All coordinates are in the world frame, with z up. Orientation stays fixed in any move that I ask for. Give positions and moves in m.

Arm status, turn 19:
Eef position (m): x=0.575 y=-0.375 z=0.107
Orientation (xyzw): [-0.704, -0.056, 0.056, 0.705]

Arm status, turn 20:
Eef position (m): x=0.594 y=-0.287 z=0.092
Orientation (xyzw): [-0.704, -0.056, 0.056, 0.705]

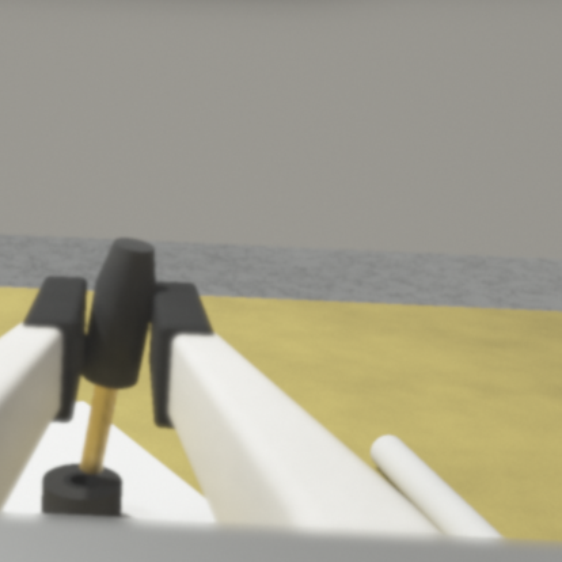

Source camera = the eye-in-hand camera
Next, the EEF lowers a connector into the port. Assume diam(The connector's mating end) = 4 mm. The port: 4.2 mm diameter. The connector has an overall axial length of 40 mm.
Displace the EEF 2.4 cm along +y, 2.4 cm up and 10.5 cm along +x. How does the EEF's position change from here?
x=0.105 y=0.024 z=0.024

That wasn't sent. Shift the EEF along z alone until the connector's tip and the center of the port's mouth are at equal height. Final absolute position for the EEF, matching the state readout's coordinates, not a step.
x=0.594 y=-0.287 z=0.090

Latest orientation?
[-0.704, -0.056, 0.056, 0.705]
